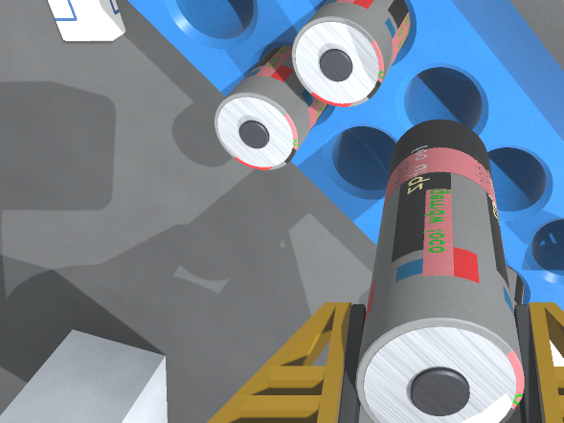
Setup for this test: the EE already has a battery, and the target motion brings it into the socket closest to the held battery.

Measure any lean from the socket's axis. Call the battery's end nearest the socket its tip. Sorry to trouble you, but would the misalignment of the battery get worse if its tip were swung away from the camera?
Yes

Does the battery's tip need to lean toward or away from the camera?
It needs to lean toward the camera.

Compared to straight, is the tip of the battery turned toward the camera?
No

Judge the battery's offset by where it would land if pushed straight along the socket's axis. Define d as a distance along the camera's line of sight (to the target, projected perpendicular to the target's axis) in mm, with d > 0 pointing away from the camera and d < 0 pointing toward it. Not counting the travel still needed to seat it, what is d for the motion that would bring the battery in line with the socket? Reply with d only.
8.2

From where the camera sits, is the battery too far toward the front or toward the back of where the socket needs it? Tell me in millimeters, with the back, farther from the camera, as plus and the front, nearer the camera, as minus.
-8.2 mm

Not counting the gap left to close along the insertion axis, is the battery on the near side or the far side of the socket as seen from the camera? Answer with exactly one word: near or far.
near

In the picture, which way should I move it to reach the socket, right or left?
left

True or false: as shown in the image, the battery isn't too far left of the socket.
True

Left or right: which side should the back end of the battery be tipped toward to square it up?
Left

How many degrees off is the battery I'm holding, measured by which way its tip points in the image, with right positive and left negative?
-6.6°
